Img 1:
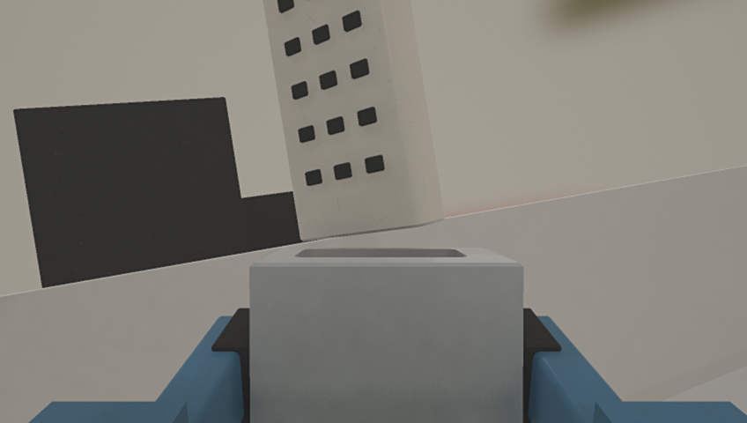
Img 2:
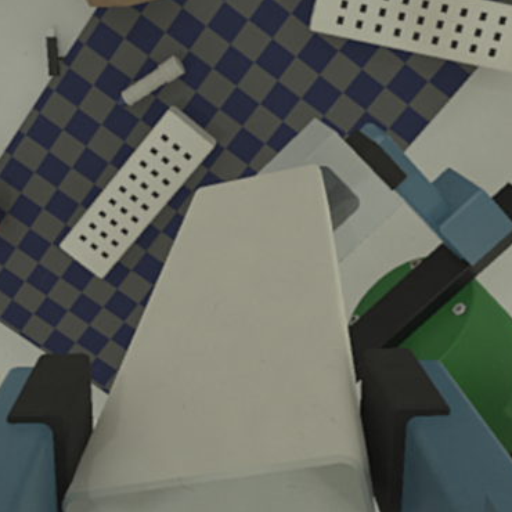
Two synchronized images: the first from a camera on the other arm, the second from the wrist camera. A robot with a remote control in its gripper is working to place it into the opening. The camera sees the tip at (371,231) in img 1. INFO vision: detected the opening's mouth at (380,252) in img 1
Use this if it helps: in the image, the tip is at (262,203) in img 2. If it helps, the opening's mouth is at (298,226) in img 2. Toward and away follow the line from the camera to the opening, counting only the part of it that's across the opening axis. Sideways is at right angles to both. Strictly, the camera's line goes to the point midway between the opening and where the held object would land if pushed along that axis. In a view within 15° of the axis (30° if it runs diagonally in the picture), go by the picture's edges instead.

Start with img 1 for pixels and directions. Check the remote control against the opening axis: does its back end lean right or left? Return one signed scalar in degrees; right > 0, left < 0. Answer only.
-9
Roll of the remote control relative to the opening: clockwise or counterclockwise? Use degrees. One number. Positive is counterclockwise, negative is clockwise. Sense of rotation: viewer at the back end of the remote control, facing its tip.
-31
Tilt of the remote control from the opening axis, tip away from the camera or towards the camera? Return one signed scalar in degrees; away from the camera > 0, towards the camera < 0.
-1
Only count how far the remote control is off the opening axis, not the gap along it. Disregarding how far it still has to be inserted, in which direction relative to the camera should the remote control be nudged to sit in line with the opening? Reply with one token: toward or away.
toward
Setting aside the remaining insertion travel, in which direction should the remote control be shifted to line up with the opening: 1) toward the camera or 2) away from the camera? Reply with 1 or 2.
1
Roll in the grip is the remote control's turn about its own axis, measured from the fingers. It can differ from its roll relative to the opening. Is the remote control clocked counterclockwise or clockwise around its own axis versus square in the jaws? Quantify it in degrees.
14 degrees counterclockwise
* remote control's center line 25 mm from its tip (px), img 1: (357,142)
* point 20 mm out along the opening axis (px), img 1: (380,171)
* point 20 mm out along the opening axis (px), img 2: (307,244)
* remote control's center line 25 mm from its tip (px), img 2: (258,232)
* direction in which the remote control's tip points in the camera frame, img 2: [0.09, -0.31, 0.95]
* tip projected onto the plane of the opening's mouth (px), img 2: (261,199)
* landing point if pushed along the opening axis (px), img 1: (371,246)
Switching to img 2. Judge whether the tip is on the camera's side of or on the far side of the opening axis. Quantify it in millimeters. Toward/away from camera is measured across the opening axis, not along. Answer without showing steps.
12.7 mm to the camera's side
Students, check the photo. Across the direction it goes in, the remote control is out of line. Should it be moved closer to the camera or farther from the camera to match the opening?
Farther
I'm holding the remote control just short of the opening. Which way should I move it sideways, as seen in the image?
Right.
